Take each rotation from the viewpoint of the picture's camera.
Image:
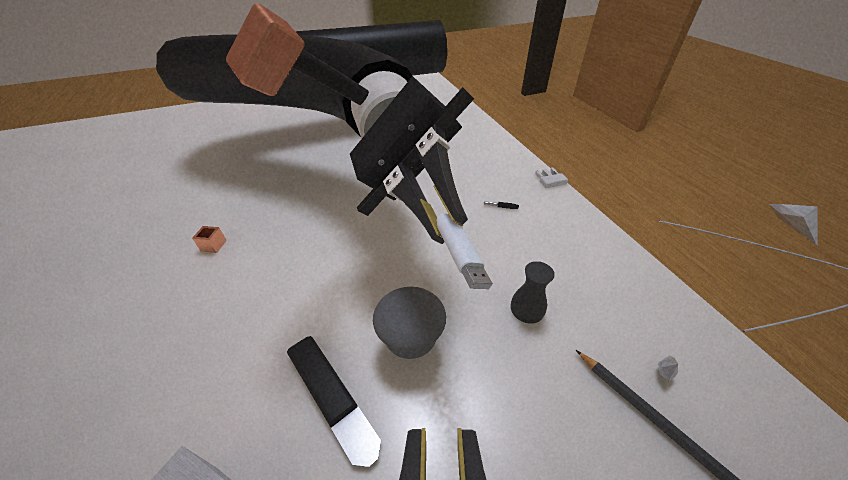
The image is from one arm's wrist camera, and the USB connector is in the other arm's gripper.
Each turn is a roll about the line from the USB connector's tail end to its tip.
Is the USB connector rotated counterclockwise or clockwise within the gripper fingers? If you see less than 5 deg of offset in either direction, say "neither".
Counterclockwise

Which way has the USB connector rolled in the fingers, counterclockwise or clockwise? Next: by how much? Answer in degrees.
Counterclockwise, 20.8 deg
